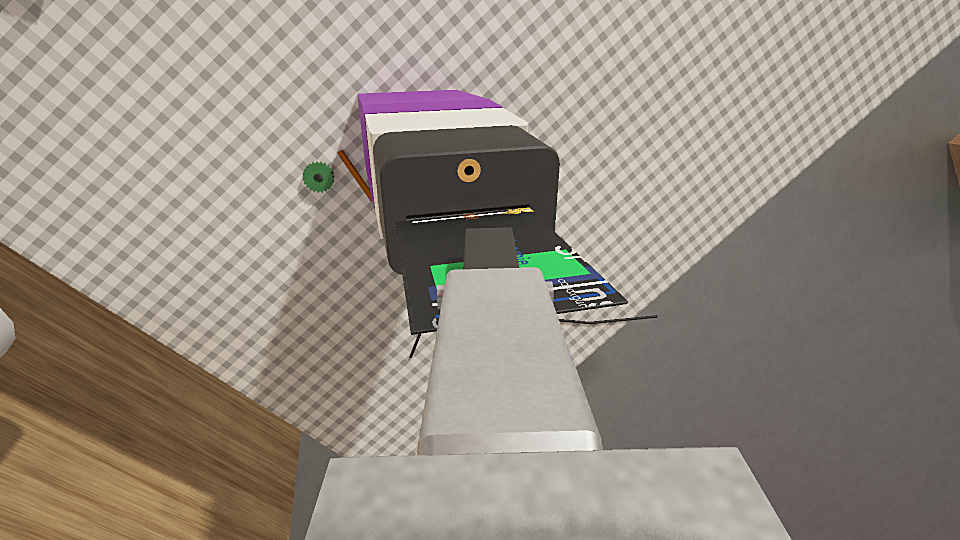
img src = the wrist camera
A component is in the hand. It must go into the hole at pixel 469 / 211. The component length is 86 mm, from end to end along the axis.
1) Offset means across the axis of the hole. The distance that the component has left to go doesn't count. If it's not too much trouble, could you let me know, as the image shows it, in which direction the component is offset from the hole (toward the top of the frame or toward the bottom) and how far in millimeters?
Toward the top of the frame, 5.4 mm
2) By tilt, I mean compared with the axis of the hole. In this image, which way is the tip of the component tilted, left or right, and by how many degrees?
Right, 3 degrees
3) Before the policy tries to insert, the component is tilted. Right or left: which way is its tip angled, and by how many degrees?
Right, 3 degrees
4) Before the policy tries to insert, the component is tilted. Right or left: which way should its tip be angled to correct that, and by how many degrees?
Left, 3 degrees
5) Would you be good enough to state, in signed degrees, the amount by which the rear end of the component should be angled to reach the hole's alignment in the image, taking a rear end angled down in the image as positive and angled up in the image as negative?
+5°
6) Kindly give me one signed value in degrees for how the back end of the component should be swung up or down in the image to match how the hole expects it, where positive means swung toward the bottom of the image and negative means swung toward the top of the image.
+5°
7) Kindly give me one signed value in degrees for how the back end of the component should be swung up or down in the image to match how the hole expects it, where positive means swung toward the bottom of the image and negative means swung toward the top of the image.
+5°
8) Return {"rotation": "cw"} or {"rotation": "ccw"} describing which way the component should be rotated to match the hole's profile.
{"rotation": "cw"}
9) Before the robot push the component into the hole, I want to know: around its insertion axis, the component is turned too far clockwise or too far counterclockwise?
Too far counterclockwise
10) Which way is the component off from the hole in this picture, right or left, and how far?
Left, 6.4 mm
